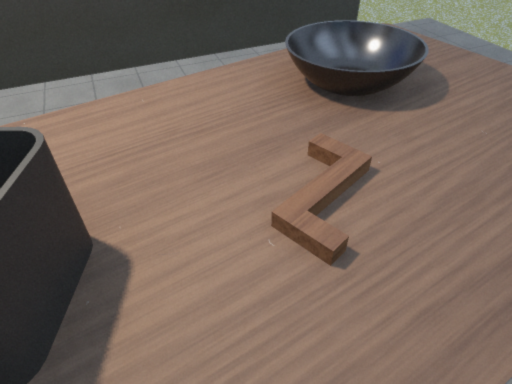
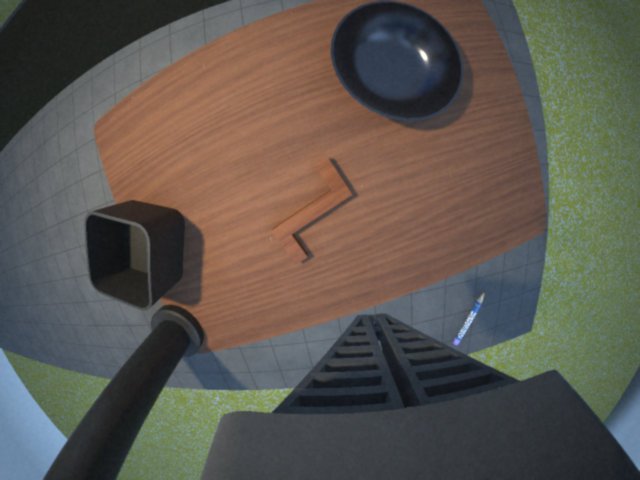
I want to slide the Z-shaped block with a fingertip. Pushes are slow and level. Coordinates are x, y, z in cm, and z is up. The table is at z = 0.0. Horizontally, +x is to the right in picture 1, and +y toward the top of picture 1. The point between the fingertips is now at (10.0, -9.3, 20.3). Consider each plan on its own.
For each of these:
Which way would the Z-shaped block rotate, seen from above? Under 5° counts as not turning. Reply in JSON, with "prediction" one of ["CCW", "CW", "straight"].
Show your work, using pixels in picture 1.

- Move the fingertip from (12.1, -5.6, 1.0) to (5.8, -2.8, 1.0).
Center of mass: (324, 189)
Path: (398, 163) to (315, 144)
Looking along the push, its line passes 4.9 cm right of the center of mass.
Pushing on the right turns it counterclockwise.
Answer: {"prediction": "CCW"}

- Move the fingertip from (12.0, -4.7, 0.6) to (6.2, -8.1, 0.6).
Center of mass: (324, 189)
Path: (392, 160) to (328, 188)
The line of the push goes through the center of mass.
The fingertip meets that side 74° from head-on, so it slides along it, and the force ends up right of the center of mass.
That turns it counterclockwise.
Answer: {"prediction": "CCW"}

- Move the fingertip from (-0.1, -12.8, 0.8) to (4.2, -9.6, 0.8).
Center of mass: (324, 189)
Path: (243, 234) to (304, 201)
Looking along the push, its line passes 0.1 cm right of the center of mass.
That leaves almost no lever to turn it.
Answer: {"prediction": "straight"}

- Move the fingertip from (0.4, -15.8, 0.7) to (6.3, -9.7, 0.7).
Center of mass: (324, 189)
Path: (250, 273) to (332, 202)
Looking along the push, its line passes 1.3 cm right of the center of mass.
Pushing on the right turns it counterclockwise.
Answer: {"prediction": "CCW"}

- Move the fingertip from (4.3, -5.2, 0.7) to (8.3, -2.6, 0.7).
Center of mass: (324, 189)
Path: (299, 164) to (342, 145)
Looking along the push, its line passes 3.4 cm left of the center of mass.
Pushing on the left turns it clockwise.
Answer: {"prediction": "CW"}
